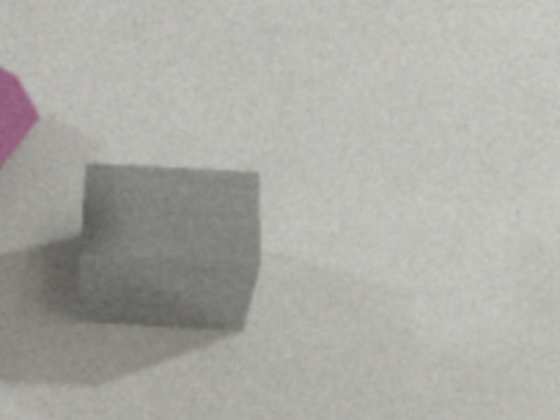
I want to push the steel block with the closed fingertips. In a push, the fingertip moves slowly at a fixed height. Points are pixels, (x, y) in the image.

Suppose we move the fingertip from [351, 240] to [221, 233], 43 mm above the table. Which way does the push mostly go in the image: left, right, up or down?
left

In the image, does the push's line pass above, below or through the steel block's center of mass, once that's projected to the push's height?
Through it

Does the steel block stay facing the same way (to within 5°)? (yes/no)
yes
